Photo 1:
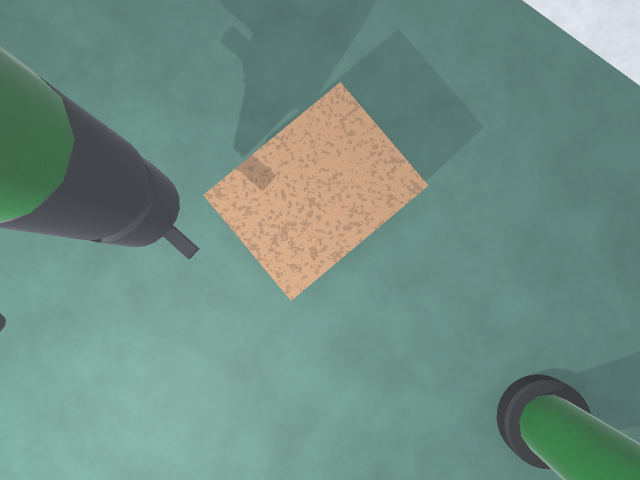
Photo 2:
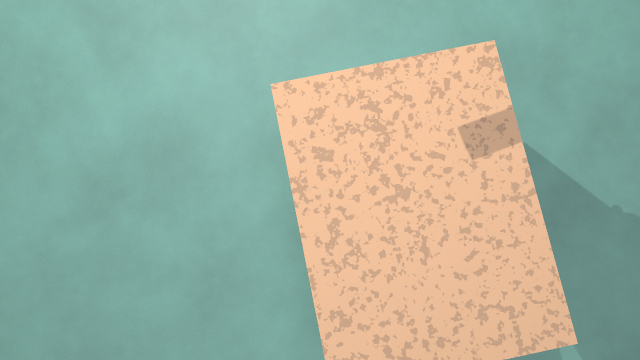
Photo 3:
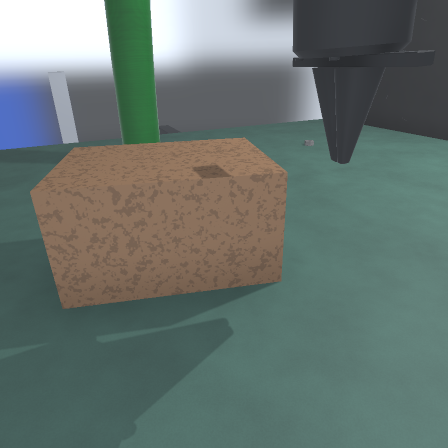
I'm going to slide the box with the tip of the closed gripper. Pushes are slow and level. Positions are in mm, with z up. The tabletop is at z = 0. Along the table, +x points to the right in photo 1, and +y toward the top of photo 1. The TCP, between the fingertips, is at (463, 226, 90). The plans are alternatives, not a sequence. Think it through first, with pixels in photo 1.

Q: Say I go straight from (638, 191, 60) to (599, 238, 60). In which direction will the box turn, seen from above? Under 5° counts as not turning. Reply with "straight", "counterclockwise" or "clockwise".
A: Center of mass: (316, 197)
Path: (370, 257) to (327, 206)
Looking along the push, its line passes 1 mm right of the center of mass.
That leaves almost no lever to turn it.
Answer: straight

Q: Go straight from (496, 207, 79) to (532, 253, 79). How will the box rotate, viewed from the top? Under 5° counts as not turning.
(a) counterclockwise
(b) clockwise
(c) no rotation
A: Center of mass: (316, 197)
Path: (210, 238) to (251, 186)
Looking along the push, its line passes 47 mm left of the center of mass.
Pushing on the left turns it clockwise.
Answer: b
